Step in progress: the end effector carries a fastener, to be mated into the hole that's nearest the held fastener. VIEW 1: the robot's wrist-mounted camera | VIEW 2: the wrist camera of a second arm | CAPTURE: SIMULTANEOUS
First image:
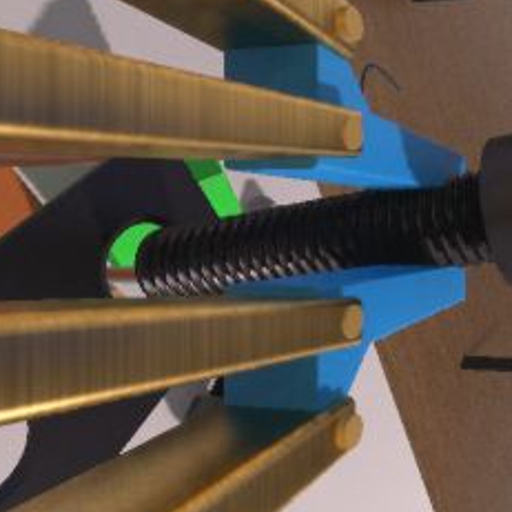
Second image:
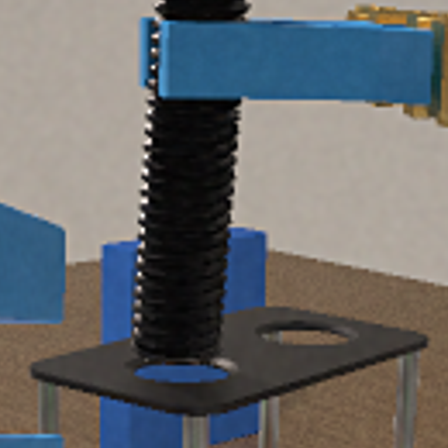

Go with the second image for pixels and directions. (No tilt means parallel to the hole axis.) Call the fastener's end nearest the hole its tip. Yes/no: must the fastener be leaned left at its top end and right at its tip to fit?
yes
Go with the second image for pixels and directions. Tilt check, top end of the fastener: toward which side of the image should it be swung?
Left
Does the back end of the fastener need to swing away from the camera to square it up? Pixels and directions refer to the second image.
Yes
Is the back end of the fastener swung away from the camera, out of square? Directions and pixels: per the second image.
No
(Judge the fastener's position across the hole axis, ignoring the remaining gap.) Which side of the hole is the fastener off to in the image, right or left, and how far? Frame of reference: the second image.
Left, 1.4 mm
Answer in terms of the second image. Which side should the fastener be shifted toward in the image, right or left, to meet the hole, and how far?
Right, 1.4 mm
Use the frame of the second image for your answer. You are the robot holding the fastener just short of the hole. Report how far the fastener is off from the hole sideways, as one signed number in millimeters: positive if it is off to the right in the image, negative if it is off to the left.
-1.4 mm
